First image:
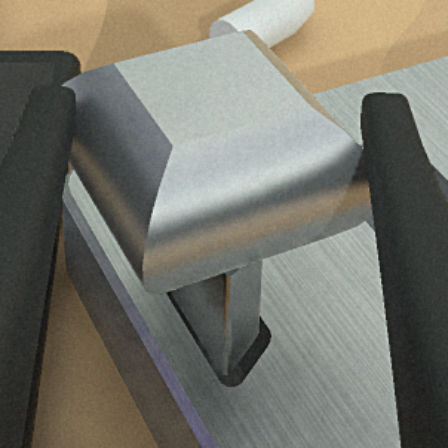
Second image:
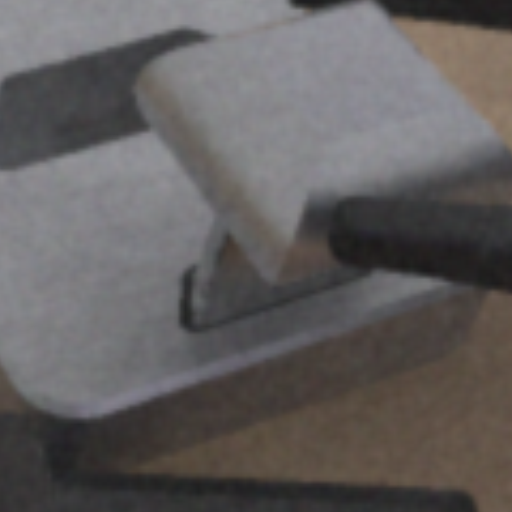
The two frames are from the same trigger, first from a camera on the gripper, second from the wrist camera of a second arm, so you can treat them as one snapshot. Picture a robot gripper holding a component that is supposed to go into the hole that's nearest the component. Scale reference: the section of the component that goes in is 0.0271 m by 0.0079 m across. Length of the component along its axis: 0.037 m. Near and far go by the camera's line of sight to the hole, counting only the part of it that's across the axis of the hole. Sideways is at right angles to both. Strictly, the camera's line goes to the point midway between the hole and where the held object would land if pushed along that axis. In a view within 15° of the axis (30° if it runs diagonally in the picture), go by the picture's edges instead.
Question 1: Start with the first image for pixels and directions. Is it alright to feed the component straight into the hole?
Yes. It's lined up and straight, so push it straight in.
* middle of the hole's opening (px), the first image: [211, 302]
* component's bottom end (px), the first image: [206, 302]
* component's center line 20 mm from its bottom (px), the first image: [208, 191]
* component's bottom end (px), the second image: [266, 279]
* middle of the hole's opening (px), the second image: [264, 276]
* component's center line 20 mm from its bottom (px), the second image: [307, 173]
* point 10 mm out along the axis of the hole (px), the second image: [284, 225]
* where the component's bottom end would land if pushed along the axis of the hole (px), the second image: [266, 280]
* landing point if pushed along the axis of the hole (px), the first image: [206, 303]
